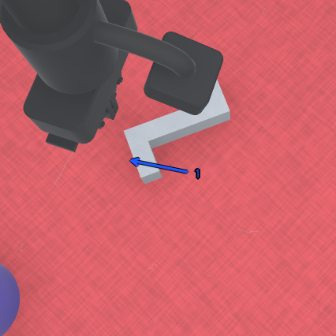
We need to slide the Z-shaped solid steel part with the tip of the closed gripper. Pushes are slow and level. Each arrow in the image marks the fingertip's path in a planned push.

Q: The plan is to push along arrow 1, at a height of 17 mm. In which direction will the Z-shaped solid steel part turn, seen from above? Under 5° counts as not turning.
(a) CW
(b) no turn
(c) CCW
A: a
